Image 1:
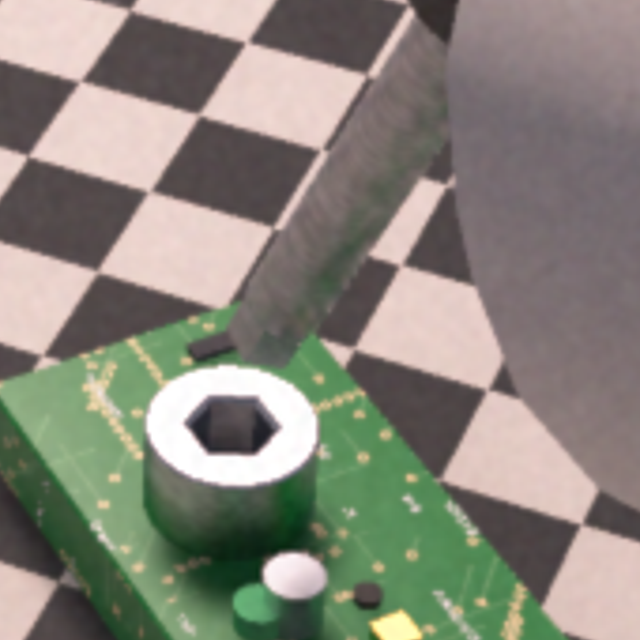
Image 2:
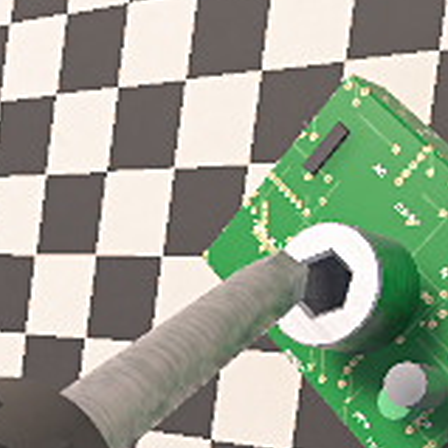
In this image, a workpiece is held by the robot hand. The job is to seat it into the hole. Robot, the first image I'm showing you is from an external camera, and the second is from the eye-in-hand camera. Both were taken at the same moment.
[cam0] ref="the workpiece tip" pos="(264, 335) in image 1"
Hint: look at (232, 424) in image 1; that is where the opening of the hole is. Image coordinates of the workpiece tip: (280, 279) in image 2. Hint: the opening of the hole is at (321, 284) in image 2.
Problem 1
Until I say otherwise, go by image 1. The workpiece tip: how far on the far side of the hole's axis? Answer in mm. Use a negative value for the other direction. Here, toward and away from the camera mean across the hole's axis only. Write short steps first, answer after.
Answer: Image 1: tip at (264, 335), hole at (232, 424)
Image 2: tip at (280, 279), hole at (321, 284)
Let g be the gap along the axis, d the offset away from image 1's camera, and s the offset to the right in image 1
s ≈ 2.9 mm
In image 1 it looks 9.7 mm out along the axis: 0.72 g + 0.69 d = 9.7
In image 2 it looks 0.6 mm across the axis (down is positive): -0.87 d - 0.49 s = 0.6
Solving: g = 15.7 mm, d = -2.3 mm
So: -2.3

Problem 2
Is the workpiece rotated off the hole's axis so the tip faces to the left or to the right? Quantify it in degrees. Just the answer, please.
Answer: left, 12°

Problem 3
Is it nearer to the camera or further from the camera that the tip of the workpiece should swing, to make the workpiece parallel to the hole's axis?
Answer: nearer

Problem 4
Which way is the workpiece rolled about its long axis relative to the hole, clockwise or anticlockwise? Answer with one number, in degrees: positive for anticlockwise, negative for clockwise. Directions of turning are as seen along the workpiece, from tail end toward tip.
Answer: 1

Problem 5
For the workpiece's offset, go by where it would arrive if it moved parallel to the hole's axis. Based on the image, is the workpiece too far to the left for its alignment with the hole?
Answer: No

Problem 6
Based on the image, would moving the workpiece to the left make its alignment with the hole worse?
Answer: No
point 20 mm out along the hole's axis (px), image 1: (239, 288)
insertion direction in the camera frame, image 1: [0.04, 0.79, 0.61]
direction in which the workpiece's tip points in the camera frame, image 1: [-0.11, 0.44, 0.89]
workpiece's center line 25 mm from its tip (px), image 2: (227, 319)
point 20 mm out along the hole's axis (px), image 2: (242, 265)
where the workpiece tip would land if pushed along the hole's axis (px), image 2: (341, 293)
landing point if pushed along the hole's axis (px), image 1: (258, 441)
